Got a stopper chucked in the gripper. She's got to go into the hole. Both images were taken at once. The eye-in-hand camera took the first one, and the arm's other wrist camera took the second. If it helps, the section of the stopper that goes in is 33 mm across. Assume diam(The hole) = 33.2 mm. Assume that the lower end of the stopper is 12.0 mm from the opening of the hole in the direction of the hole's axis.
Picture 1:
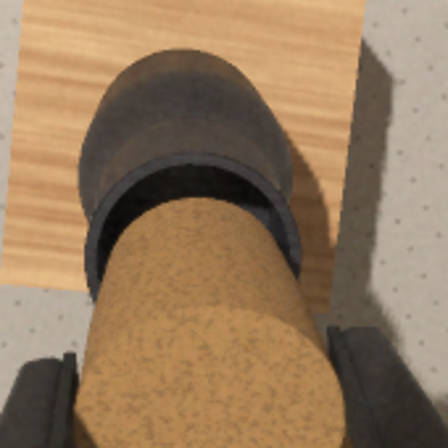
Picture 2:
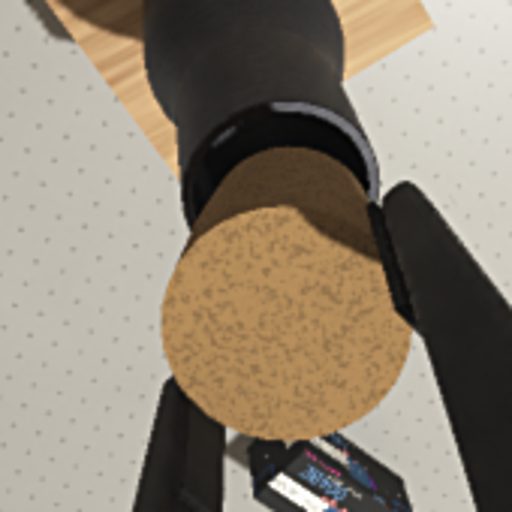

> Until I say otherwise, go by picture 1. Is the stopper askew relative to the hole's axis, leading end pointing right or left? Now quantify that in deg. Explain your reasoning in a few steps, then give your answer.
Leading end at [195, 279]
30 mm back along its center line: [205, 384]
If it were straight, that would be at [201, 340]
The difference has a component of 4.4 px right
At about 7.39 px/mm, that's 4.4 / 7.39 = 0.6 mm
Its rear end leans asin(0.6 / 30) = 1° that way, so its leading end points left
Final answer: Left, 1 degree

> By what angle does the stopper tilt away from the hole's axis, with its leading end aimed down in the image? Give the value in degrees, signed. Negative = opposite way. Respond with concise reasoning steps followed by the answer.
Leading end at [195, 279]
30 mm back along its center line: [205, 384]
If it were straight, that would be at [201, 340]
The difference has a component of 45.6 px down in the image
At about 7.13 px/mm, that's 45.6 / 7.13 = 6.4 mm
Its rear end leans asin(6.4 / 30) = 12° that way, so its leading end points up in the image
Final answer: -12
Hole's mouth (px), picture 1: [193, 259]
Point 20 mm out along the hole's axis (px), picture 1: [196, 293]
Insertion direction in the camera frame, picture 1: [-0.04, -0.13, 0.99]
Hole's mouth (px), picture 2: [282, 192]
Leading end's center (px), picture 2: [290, 225]
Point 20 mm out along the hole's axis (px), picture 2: [297, 248]
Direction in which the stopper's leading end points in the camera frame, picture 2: [0.00, -0.20, 0.98]
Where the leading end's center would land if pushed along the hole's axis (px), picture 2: [281, 193]
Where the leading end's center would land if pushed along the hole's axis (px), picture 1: [193, 259]
